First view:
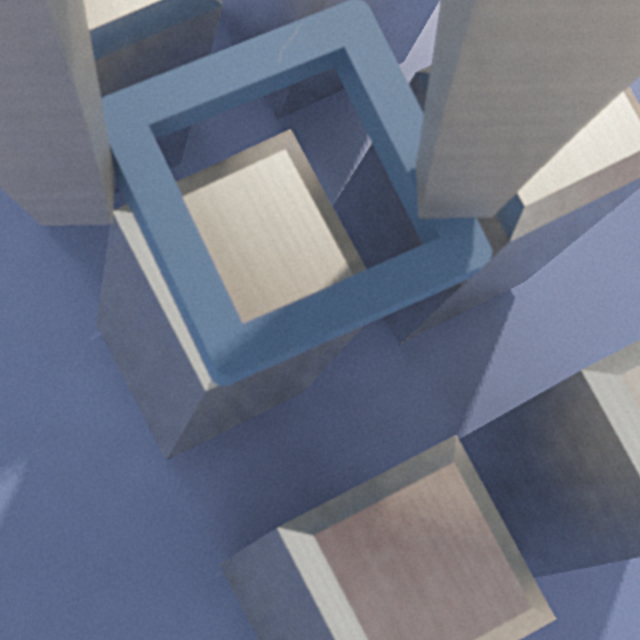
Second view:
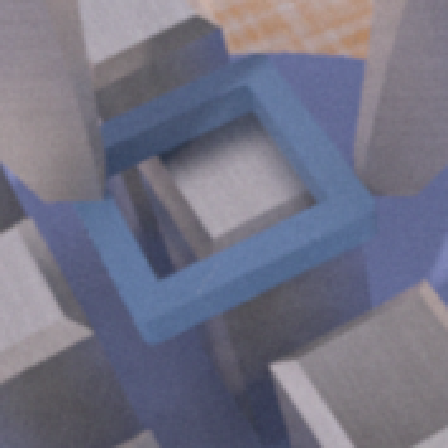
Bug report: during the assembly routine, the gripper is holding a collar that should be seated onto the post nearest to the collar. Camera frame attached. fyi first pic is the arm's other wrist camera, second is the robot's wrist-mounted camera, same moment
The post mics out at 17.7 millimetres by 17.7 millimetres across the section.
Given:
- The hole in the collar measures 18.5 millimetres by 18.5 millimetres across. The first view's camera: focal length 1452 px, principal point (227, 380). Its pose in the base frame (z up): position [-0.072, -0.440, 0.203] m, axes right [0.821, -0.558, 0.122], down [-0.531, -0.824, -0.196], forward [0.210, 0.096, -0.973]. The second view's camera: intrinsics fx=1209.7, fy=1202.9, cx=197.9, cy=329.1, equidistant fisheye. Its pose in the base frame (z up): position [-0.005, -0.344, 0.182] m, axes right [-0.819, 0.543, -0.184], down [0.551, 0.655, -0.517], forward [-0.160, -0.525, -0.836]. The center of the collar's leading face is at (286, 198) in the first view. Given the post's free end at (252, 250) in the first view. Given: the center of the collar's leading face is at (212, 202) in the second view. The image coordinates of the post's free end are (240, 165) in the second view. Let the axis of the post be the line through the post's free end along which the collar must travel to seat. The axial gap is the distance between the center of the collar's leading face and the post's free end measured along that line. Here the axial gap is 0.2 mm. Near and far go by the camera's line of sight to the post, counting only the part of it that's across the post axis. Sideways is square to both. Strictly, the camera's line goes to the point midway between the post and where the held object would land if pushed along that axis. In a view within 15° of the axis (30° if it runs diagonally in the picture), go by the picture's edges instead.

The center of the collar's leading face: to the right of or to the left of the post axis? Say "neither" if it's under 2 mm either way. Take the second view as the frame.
Left
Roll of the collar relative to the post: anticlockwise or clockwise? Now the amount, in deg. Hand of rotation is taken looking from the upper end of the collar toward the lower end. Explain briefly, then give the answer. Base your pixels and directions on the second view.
Across its lower end, its midline runs from (100, 257) to (322, 150)
Matched to the post, that would run from (102, 260) to (319, 147)
So it's rolled about 2° clockwise
Answer: Clockwise, 2 deg
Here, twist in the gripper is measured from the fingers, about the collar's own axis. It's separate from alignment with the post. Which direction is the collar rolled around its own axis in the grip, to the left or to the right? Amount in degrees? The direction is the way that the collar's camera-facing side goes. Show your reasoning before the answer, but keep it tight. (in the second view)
Across its lower end, its midline runs from (100, 257) to (322, 150)
Square in the fingers, that would run from (92, 216) to (336, 189)
So it's rolled about 25° to the right
Answer: Right, 25 deg
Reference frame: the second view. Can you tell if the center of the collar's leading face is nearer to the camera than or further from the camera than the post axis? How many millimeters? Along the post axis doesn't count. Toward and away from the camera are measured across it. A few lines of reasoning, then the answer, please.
The second view: lower end at (212, 202), post at (240, 165)
The first view: lower end at (286, 198), post at (252, 250)
Let g be the gap along the axis, d the offset away from the second view's camera, and s the offset to the right in the second view
s ≈ -3.8 mm
In the second view it looks -3.1 mm out along the axis: 0.65 g + 0.76 d + 0.02 s = -3.1
In the first view it looks 5.3 mm out along the axis: 0.31 g - 0.76 d - 0.57 s = 5.3
Solving: g = 0.1 mm, d = -4.1 mm
Answer: Nearer, 4.1 mm
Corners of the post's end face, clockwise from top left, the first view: (145, 214), (285, 149), (359, 286), (218, 355)
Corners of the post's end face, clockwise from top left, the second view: (155, 154), (265, 98), (329, 177), (213, 238)
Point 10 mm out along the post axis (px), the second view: (224, 102)
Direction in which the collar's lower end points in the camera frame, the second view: [0.18, 0.52, 0.84]
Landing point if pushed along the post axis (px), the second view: (212, 203)
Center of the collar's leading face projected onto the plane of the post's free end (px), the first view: (286, 198)
